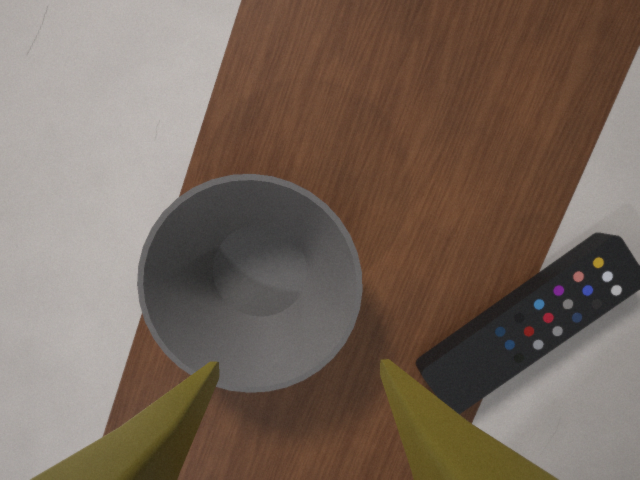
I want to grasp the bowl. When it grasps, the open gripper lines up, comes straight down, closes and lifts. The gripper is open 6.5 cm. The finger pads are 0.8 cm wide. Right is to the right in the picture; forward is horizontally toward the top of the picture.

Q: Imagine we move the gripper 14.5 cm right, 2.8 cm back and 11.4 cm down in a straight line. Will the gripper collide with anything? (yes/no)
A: yes
